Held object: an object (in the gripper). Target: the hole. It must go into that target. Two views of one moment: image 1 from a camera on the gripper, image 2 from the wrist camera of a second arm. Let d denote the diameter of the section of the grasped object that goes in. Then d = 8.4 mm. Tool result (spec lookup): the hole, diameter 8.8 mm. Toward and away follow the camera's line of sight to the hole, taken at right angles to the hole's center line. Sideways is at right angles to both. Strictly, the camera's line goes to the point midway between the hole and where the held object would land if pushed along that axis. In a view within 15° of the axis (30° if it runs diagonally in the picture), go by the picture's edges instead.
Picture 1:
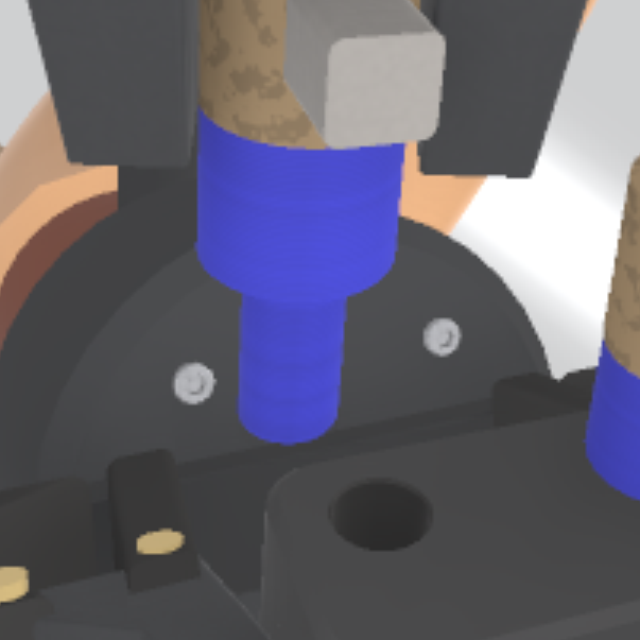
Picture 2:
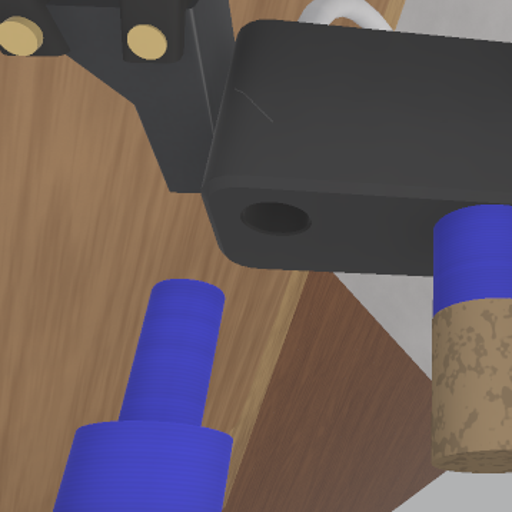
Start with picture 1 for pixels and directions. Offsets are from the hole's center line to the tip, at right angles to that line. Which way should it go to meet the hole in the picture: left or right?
Right

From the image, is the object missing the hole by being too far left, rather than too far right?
Yes

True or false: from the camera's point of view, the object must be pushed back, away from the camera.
True

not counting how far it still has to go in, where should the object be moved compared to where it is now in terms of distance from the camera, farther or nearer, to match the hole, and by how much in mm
farther, 1 mm

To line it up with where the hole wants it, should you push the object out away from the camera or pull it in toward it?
Push out
